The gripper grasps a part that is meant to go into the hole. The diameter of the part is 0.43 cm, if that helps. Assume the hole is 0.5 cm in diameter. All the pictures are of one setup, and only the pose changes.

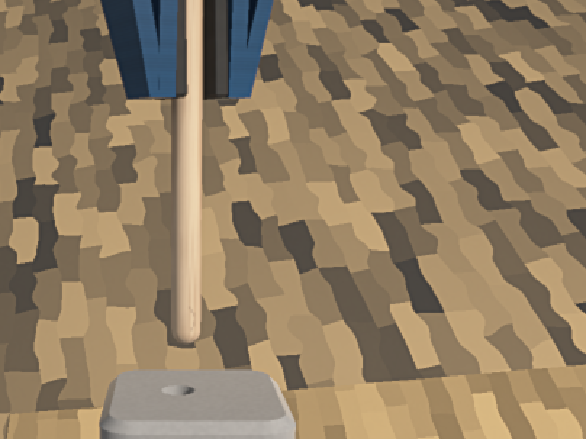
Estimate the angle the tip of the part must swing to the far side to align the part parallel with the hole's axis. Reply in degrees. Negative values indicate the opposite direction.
0
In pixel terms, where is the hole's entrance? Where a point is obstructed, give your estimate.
(178, 390)
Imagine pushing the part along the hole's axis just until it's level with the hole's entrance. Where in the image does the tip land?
(185, 388)
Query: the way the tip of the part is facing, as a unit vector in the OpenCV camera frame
[0.00, 0.98, 0.20]
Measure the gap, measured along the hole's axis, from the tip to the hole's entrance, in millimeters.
7.0

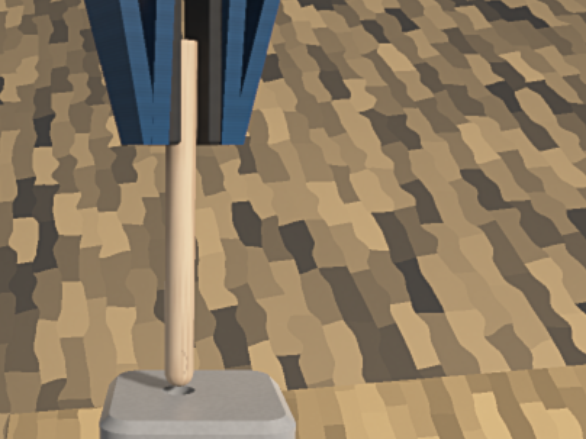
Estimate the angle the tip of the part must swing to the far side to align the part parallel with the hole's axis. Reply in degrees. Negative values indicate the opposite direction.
0
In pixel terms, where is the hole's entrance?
(178, 390)
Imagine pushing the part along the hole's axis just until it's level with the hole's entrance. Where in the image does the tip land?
(178, 390)
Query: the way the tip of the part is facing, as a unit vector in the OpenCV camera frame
[-0.01, 0.98, 0.19]
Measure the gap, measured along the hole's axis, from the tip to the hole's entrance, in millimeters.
0.6

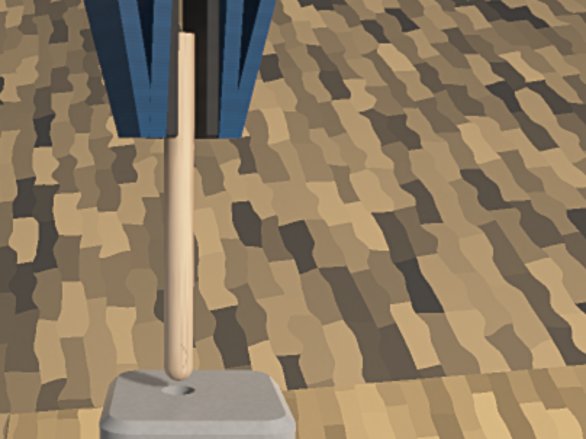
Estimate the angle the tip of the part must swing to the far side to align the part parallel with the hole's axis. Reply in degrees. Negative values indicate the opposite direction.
0
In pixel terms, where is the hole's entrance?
(178, 390)
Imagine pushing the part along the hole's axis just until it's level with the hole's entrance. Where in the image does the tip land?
(178, 390)
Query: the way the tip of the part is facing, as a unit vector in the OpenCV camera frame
[0.00, 0.98, 0.20]
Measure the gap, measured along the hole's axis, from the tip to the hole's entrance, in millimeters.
1.6

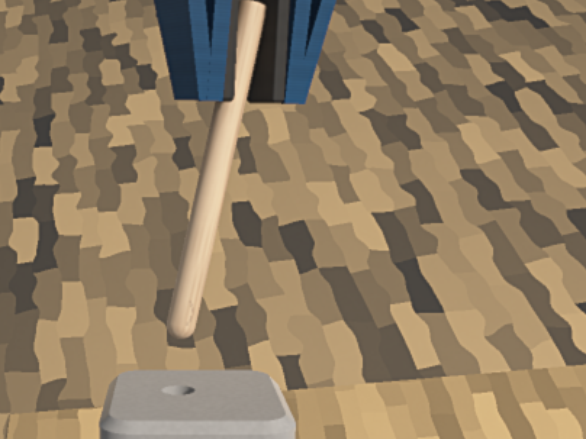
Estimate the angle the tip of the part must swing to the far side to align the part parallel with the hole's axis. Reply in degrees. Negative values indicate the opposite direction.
7
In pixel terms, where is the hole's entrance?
(178, 390)
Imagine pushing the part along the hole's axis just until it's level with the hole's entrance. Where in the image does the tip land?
(177, 389)
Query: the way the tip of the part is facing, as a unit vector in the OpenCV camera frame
[-0.21, 0.97, 0.08]
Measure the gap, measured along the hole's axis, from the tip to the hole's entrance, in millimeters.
7.8

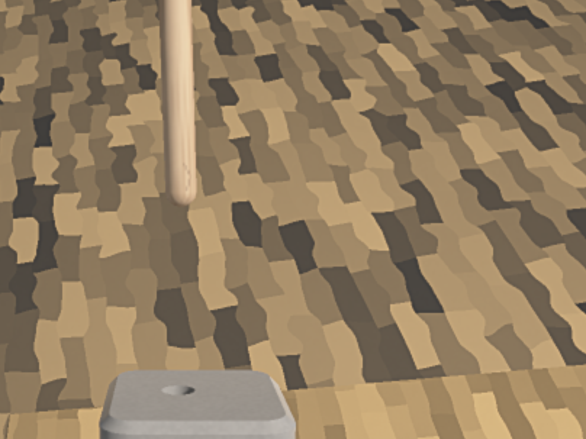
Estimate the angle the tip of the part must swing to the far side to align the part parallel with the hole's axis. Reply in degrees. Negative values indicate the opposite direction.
-2
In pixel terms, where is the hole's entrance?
(178, 390)
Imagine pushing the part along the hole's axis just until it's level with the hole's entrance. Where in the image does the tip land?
(180, 397)
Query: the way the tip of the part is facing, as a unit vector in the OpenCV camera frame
[0.03, 0.97, 0.23]
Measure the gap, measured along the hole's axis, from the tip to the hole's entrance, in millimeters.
27.5

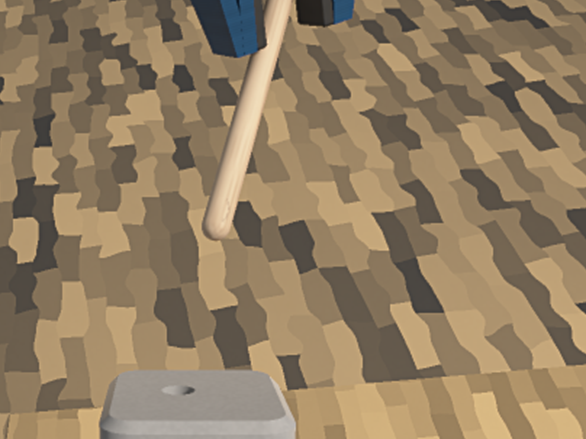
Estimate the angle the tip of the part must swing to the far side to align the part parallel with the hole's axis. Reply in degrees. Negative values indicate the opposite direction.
28
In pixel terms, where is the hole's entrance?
(178, 390)
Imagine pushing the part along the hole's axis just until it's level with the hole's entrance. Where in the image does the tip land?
(210, 383)
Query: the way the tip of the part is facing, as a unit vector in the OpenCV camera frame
[-0.27, 0.92, -0.27]
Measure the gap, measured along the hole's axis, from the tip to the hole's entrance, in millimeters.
22.2

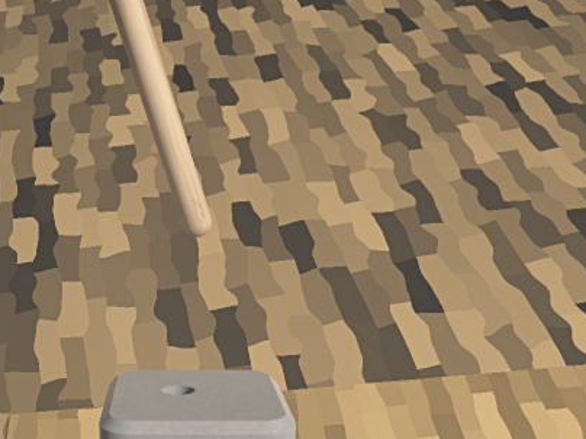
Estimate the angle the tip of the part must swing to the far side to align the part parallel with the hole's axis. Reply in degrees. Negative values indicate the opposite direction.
-10
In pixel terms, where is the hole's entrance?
(178, 390)
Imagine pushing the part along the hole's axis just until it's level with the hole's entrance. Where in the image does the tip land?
(200, 387)
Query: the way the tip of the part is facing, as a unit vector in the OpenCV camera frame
[0.31, 0.89, 0.35]
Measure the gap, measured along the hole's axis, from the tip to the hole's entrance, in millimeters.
22.9
